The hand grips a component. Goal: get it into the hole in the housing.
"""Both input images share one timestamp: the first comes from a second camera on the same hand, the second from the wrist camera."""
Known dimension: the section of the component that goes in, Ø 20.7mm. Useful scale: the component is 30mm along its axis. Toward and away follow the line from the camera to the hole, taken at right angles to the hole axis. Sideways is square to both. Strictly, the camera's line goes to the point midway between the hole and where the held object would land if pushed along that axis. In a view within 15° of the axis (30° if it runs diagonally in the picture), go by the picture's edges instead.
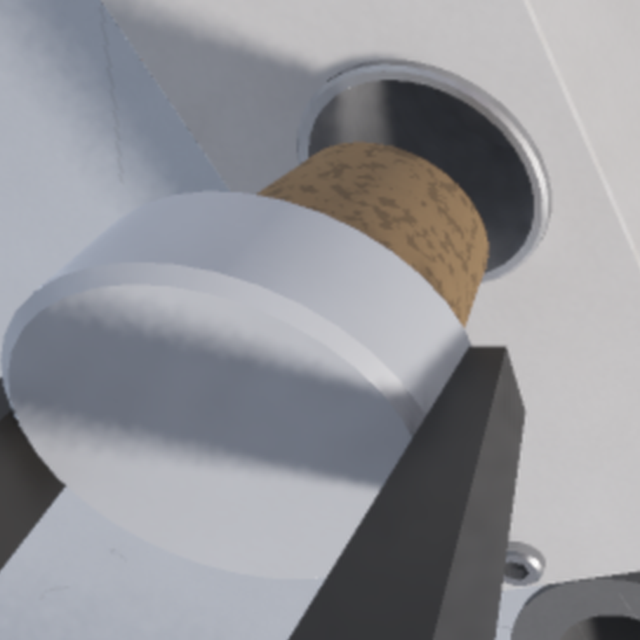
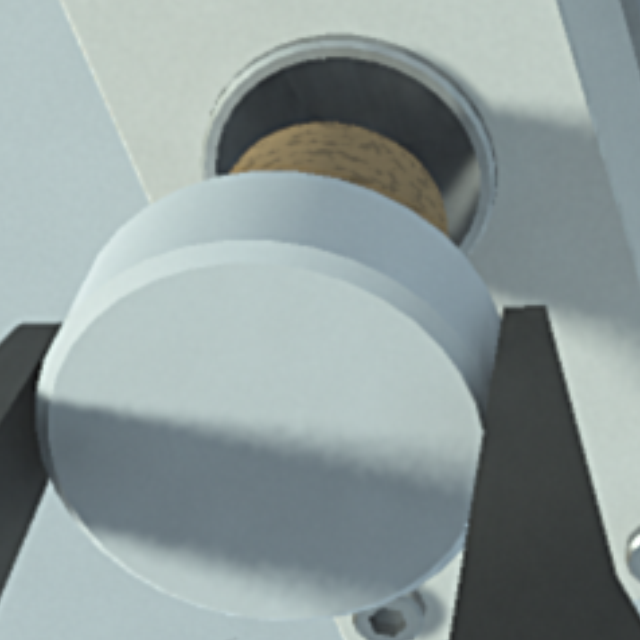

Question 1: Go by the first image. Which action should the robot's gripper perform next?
It's lined up and straight, so push it straight in.
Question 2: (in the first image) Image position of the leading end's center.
[390, 230]
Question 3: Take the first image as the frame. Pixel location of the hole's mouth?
[423, 185]
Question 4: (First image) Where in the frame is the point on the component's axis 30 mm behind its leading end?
[228, 444]
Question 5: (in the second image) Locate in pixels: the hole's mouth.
[348, 179]
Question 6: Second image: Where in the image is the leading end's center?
[334, 225]
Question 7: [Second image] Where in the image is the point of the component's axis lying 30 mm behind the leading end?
[270, 447]
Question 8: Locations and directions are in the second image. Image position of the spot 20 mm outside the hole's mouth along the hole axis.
[313, 302]
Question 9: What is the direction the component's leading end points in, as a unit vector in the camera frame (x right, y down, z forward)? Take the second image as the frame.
[-0.06, -0.51, 0.86]
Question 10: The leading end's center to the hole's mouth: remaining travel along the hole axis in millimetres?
8.4 mm
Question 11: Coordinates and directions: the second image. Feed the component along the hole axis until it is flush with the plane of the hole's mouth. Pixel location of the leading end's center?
[348, 177]
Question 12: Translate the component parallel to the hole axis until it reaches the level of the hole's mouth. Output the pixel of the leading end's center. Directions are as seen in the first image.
[423, 186]
